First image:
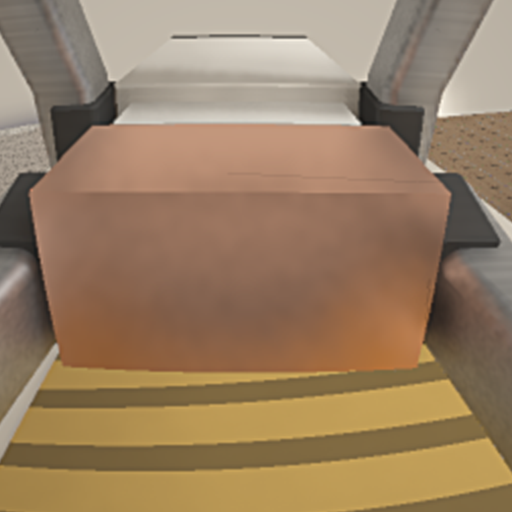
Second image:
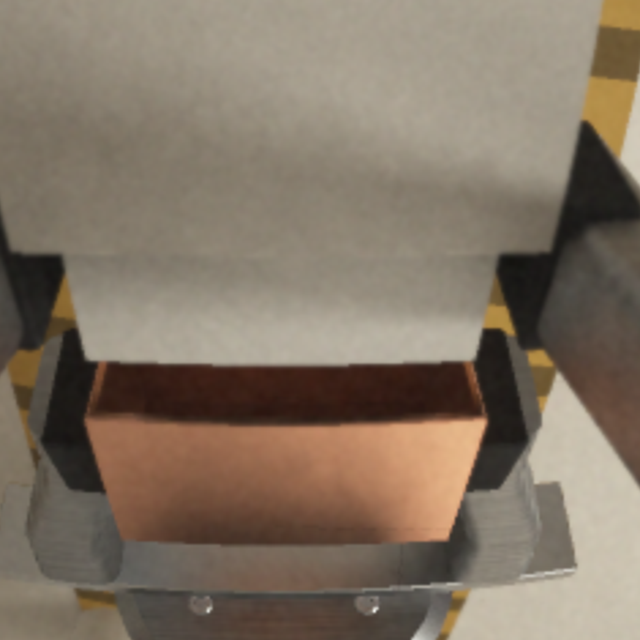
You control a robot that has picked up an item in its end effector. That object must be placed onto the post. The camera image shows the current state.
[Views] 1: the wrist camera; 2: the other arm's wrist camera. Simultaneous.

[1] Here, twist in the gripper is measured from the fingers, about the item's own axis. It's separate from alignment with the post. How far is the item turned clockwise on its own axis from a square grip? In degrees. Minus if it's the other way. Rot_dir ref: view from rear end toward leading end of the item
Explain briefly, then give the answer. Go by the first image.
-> Across its leading end, its midline runs from (99, 197) to (381, 198)
Square in the fingers, that would run from (99, 197) to (381, 198)
So it's rolled about 0°
Final answer: 0
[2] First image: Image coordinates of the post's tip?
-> (236, 180)
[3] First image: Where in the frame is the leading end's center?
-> (240, 197)
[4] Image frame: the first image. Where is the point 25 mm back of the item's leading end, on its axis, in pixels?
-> (239, 279)
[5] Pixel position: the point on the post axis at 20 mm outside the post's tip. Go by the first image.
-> (235, 231)
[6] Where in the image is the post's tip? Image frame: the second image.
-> (280, 301)
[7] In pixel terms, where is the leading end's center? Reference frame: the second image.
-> (285, 348)
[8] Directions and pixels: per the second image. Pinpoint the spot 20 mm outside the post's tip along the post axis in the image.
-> (280, 412)
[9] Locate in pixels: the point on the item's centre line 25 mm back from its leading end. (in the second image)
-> (284, 466)
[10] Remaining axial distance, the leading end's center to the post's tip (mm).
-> 7.7 mm
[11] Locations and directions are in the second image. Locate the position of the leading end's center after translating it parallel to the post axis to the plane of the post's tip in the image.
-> (286, 301)
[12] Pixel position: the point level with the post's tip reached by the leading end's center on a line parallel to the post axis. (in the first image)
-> (240, 180)
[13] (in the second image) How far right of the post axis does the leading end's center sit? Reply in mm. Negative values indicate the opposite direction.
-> 0.6
